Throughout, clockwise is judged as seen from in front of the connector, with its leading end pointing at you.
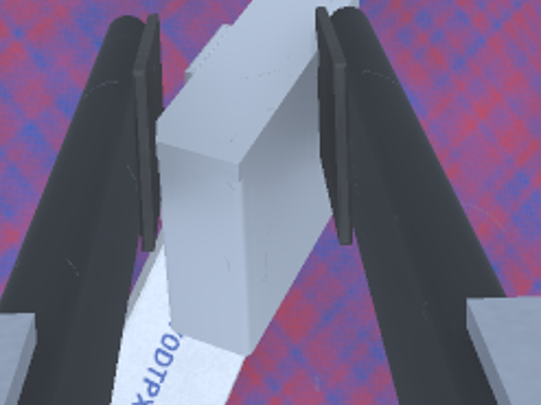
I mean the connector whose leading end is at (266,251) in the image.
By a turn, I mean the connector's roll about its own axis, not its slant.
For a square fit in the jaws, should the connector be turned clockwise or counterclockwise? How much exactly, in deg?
Clockwise, 26°

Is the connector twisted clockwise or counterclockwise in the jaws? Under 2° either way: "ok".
Counterclockwise
